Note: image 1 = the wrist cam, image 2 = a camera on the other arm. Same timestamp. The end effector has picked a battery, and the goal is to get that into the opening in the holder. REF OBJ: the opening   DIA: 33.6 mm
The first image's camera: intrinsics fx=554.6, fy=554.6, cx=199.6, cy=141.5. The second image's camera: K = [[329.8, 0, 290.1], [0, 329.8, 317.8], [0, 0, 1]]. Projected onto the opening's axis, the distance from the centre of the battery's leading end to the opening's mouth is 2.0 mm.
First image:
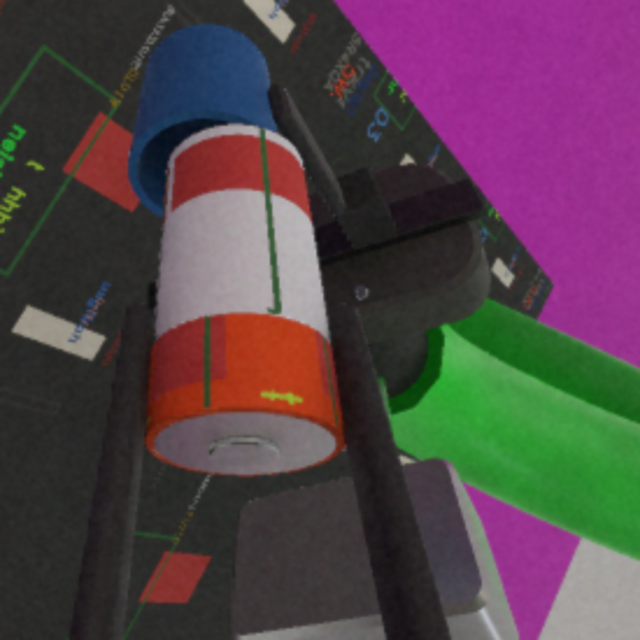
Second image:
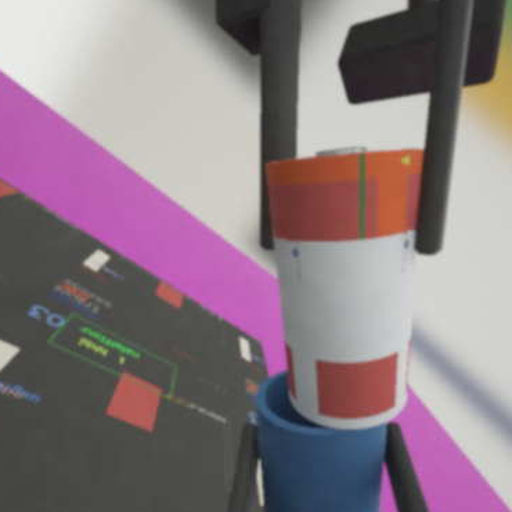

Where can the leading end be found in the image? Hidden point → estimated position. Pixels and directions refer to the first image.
(234, 173)

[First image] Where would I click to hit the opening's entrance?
(204, 173)

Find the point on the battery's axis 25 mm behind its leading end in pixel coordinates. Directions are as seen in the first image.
(237, 261)

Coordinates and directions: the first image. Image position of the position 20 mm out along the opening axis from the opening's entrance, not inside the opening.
(203, 233)

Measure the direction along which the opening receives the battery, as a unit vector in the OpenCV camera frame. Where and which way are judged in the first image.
[0.02, -0.61, 0.79]

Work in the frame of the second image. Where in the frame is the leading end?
(346, 389)

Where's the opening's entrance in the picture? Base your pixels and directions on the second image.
(320, 393)

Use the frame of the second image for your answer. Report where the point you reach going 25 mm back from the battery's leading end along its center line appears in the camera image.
(344, 310)

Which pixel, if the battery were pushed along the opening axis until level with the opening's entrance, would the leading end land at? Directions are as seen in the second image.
(346, 395)

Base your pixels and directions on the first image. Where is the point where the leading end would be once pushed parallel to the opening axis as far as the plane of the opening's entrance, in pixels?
(234, 168)

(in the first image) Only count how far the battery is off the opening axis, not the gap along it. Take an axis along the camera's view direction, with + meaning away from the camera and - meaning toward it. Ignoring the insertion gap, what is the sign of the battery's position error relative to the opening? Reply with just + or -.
-

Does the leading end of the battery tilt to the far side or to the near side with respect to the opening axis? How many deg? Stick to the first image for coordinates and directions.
Near side, 7°

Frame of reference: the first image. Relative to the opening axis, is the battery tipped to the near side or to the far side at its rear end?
Far side

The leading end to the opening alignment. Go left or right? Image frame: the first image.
Left
